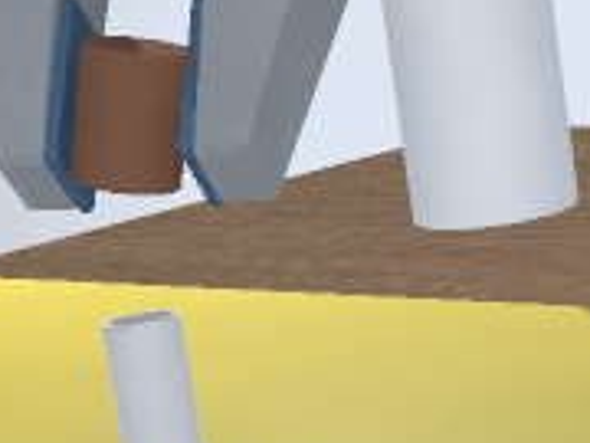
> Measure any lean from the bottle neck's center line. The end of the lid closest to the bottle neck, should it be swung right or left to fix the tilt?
It should be swung right.
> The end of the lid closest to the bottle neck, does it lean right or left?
It leans left.
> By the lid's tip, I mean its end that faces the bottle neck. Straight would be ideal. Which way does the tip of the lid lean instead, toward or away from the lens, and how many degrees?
Away from the lens, 5°
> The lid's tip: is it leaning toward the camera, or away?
away
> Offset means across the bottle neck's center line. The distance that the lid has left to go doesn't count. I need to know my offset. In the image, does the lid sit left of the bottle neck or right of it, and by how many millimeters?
Right of it, 1.2 mm
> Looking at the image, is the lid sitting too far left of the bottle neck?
No
